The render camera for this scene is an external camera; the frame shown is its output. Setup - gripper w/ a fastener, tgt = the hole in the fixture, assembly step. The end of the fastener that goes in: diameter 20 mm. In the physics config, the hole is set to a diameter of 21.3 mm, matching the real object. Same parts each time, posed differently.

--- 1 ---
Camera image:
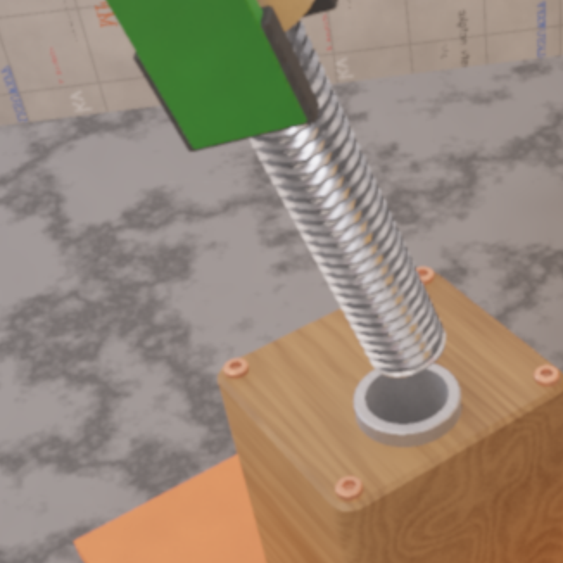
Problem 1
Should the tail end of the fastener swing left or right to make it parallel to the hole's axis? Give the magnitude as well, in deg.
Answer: 14.6° right

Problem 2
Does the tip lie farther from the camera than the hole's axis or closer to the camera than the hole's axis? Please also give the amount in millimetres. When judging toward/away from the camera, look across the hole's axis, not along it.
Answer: 0.4 mm closer

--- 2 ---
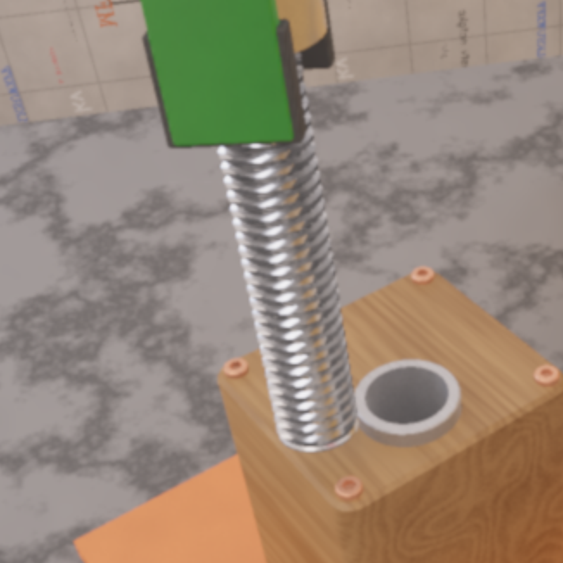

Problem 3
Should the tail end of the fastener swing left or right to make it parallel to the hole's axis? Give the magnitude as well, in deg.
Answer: 0.0°

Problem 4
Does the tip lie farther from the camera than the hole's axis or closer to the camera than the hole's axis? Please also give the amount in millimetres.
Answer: 13.1 mm closer

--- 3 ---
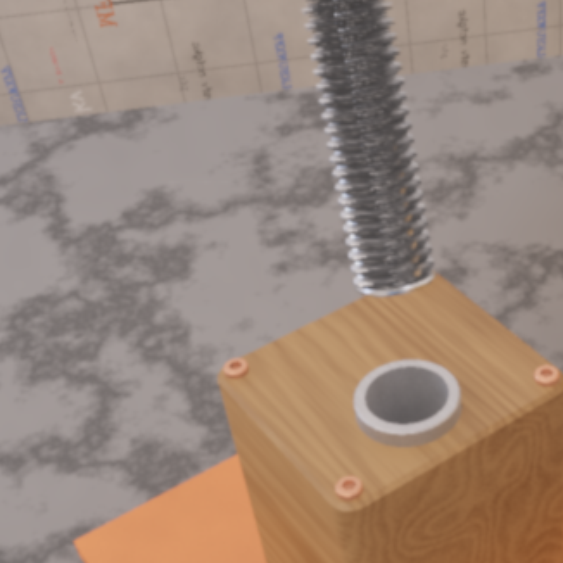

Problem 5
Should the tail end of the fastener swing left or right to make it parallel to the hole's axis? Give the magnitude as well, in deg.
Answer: 3.2° right

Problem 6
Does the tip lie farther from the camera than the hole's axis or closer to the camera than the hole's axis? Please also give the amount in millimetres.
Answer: 2.7 mm farther

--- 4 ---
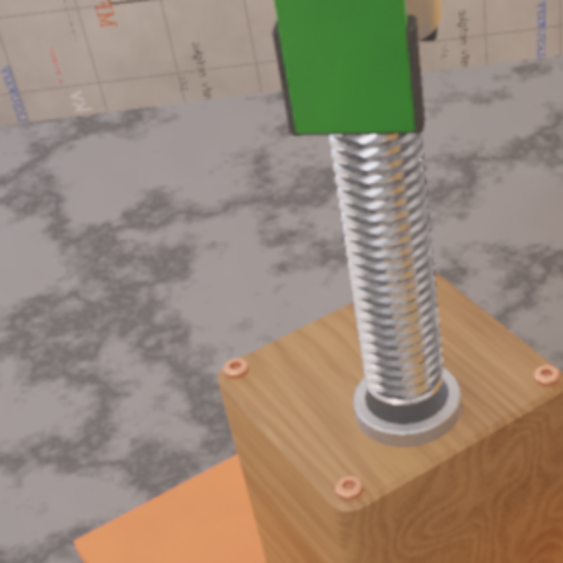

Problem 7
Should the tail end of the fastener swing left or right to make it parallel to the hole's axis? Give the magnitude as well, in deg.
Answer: 0.0°

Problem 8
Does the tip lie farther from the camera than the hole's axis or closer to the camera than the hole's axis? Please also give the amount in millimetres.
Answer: 0.0 mm

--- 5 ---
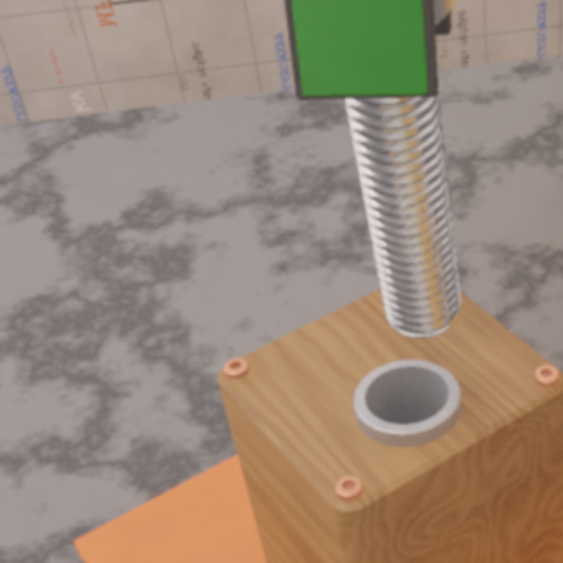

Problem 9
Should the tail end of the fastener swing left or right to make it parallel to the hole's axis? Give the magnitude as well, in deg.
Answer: 1.9° right

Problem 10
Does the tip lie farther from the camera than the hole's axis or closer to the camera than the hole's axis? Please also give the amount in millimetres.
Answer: 17.6 mm farther
